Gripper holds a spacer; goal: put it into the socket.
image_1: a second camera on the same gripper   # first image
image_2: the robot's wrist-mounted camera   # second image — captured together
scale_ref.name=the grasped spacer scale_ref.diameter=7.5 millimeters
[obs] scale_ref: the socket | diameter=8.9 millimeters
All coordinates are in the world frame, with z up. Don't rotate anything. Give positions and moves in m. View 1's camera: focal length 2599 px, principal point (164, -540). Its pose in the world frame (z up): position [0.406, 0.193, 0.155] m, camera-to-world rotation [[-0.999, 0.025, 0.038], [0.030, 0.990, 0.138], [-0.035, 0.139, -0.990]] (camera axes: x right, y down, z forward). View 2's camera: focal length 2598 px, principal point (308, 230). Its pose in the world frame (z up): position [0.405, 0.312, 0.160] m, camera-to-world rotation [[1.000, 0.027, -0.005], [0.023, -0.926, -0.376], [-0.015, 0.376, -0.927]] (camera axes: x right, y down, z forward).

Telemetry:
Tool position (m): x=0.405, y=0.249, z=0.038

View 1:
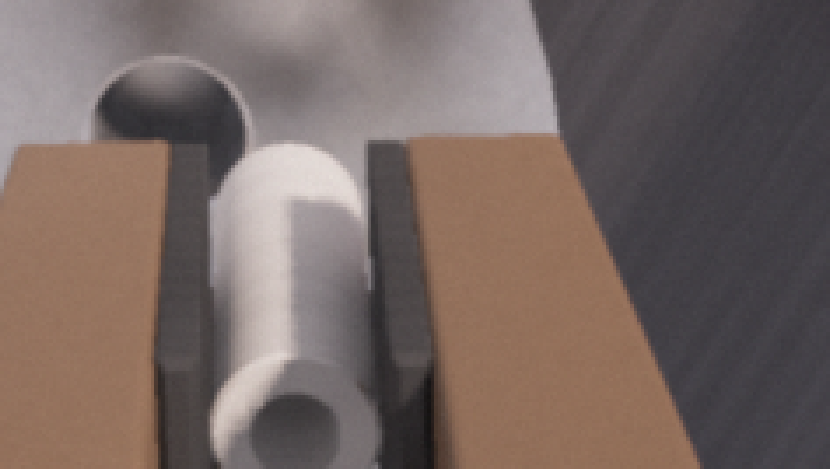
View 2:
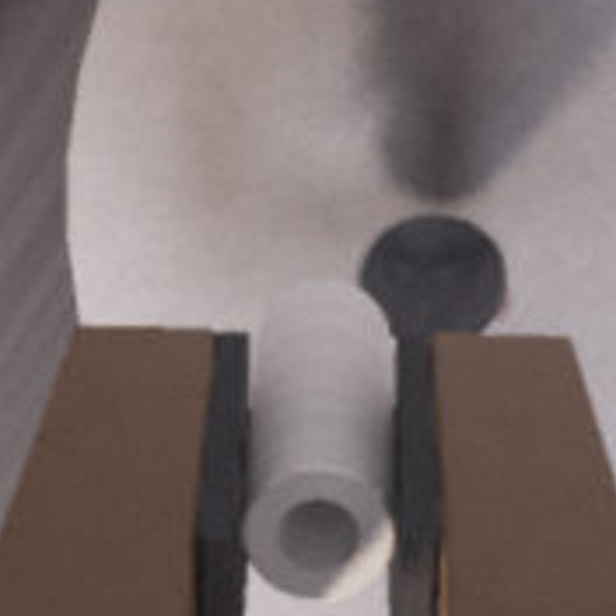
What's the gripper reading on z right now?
0.038 m
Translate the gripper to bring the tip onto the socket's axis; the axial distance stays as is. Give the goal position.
x=0.412, y=0.249, z=0.038
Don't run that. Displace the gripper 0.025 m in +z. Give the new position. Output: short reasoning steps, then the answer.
Now at x=0.405, y=0.249, z=0.038
Move by x=0.000, y=0.000, z=0.025
x: 0.405 + 0.000 = 0.405
y: 0.249 + 0.000 = 0.249
z: 0.038 + 0.025 = 0.063
So: x=0.405, y=0.249, z=0.063
